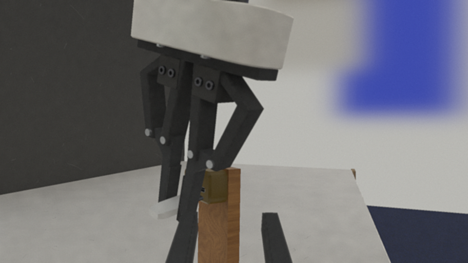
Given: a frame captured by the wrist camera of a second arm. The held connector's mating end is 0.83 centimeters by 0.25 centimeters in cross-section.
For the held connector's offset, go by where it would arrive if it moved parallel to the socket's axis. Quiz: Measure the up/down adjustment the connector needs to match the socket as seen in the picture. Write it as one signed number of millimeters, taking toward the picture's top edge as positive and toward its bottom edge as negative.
+4.5 mm
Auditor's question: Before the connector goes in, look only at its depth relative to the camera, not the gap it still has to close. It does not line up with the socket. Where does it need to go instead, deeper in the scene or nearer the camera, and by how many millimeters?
Deeper in the scene, 12.2 mm
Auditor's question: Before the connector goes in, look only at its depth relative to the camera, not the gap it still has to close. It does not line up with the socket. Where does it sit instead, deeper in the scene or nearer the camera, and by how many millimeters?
Nearer the camera, 12.2 mm
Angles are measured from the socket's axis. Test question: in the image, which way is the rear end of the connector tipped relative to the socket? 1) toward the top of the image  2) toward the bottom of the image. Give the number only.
2
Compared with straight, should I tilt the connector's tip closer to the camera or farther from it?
Closer to the camera.
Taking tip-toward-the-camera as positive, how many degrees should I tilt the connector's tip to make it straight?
17 degrees
